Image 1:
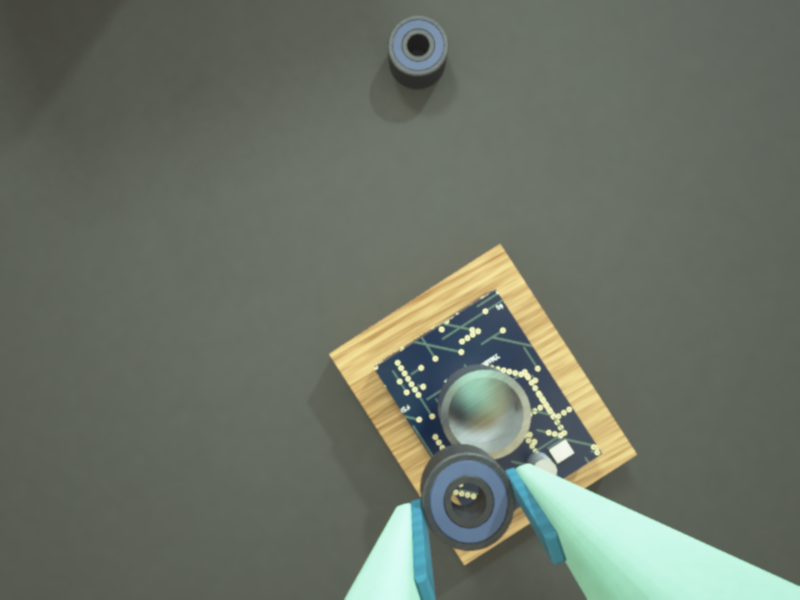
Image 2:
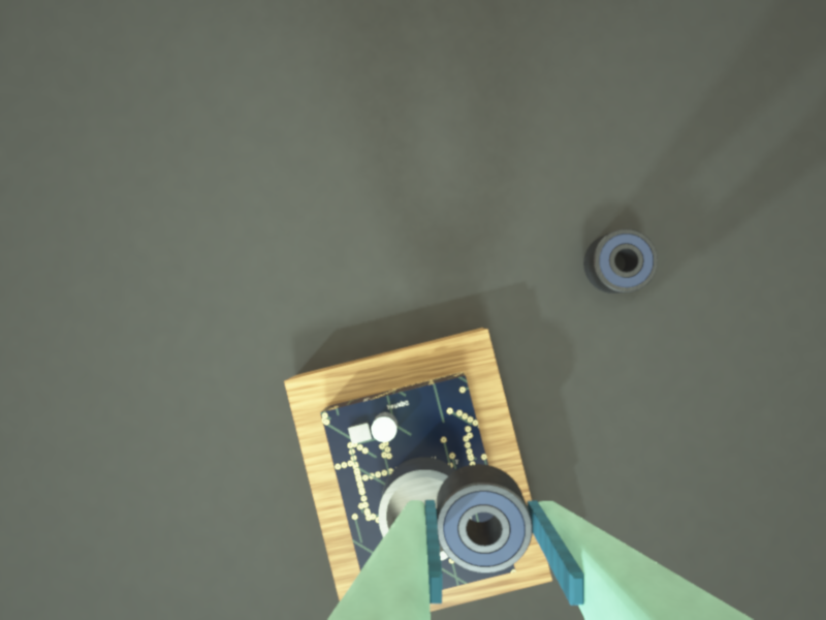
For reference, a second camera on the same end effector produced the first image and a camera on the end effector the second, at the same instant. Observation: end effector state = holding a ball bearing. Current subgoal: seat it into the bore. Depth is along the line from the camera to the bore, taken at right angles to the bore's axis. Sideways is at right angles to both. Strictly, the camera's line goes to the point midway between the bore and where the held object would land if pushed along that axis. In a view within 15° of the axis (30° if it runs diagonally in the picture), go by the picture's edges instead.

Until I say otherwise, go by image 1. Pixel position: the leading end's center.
x=462, y=488
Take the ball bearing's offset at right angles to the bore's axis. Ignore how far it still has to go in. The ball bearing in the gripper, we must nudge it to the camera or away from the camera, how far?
To the camera, 6.8 mm.
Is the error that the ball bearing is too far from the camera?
Yes
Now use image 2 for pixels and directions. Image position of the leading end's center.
x=479, y=506
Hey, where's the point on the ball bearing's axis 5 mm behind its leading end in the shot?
x=482, y=522
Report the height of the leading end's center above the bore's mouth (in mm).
11.9
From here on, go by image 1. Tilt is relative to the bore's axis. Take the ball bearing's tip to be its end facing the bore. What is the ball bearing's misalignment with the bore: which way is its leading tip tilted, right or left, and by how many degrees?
Left, 4 degrees
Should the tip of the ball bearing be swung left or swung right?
It should be swung right.
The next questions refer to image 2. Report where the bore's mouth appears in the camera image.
x=424, y=516
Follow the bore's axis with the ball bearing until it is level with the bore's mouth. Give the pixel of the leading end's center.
x=471, y=479
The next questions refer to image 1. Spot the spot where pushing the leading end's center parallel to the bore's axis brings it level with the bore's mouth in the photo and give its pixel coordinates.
x=454, y=462
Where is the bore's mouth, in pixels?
x=485, y=414
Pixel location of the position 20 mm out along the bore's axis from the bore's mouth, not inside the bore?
x=510, y=447
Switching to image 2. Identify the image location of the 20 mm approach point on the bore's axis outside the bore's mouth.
x=427, y=576
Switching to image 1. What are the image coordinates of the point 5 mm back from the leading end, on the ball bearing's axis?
x=467, y=497
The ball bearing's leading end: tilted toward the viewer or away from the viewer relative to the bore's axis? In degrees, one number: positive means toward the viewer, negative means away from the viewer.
-6
